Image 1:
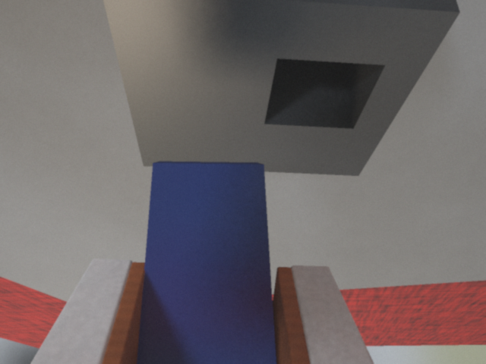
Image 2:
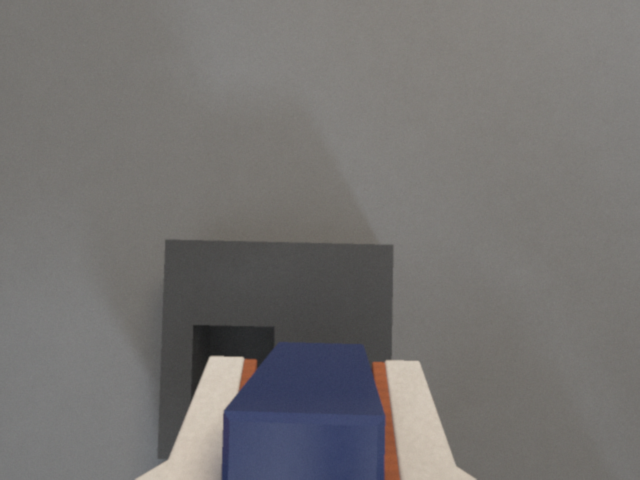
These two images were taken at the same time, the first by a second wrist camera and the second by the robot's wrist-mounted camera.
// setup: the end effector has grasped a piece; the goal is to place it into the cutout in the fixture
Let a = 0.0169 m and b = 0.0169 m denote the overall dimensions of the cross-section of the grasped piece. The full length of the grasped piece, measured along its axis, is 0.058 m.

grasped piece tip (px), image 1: (208, 185)
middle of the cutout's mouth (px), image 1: (319, 97)
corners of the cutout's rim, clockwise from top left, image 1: (277, 58), (385, 65), (353, 128), (264, 124)
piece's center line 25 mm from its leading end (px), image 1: (207, 339)
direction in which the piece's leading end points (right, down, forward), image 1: [-0.03, -0.88, 0.48]
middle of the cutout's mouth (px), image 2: (232, 366)
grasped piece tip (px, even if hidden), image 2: (320, 384)
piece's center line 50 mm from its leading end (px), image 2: (305, 473)
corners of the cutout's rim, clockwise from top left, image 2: (193, 324), (274, 326), (272, 409), (190, 407)
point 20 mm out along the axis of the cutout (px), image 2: (218, 383)
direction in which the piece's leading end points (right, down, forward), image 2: [0.03, 0.05, 1.00]
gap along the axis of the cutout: 20.2 mm
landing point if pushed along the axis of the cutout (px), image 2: (319, 367)
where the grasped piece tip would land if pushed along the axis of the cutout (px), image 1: (213, 92)

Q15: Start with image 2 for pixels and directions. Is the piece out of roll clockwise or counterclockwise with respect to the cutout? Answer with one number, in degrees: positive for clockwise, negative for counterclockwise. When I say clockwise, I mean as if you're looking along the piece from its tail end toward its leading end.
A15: 0

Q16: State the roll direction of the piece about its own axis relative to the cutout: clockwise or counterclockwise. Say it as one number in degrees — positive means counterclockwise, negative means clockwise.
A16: 0

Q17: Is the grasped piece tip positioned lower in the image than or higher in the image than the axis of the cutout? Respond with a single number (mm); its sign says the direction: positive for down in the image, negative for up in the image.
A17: 0.2

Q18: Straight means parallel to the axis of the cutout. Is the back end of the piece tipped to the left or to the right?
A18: left

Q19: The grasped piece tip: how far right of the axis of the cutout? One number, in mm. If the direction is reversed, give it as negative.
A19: 20.5

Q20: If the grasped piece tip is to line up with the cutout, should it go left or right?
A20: left
